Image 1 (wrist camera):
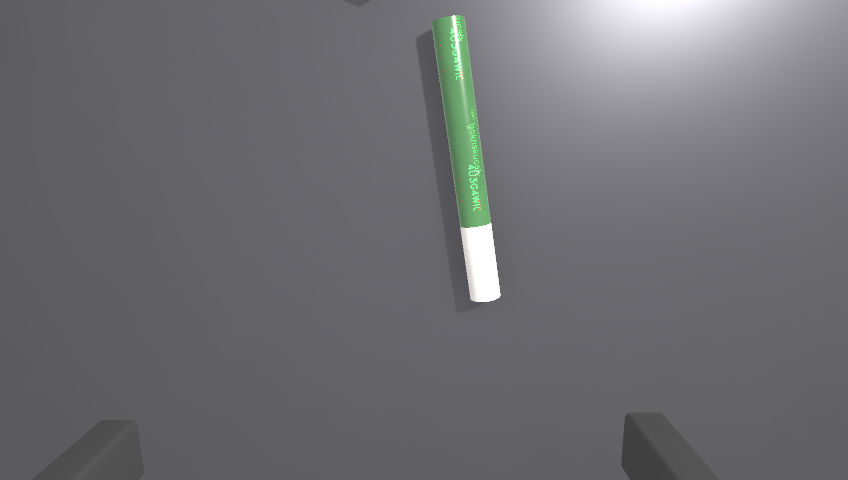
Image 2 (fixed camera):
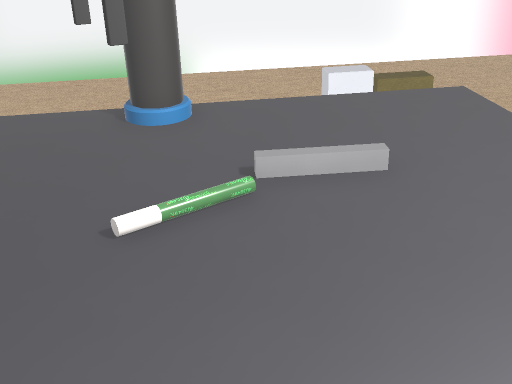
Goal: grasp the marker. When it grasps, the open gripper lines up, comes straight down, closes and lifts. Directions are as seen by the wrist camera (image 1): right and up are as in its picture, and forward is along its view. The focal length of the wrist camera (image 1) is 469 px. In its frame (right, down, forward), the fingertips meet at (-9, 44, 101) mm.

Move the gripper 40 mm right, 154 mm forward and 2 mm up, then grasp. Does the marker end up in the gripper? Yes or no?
No

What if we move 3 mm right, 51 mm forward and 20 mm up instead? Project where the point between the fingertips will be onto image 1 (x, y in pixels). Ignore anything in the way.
(406, 313)
